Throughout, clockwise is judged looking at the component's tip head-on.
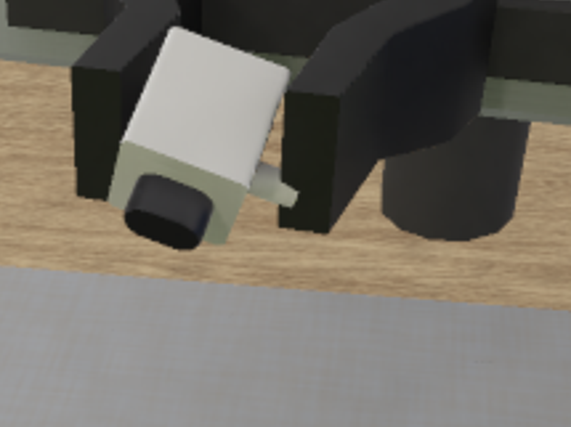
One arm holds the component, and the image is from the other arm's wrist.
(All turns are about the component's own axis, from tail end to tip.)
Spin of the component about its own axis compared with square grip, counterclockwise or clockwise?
clockwise
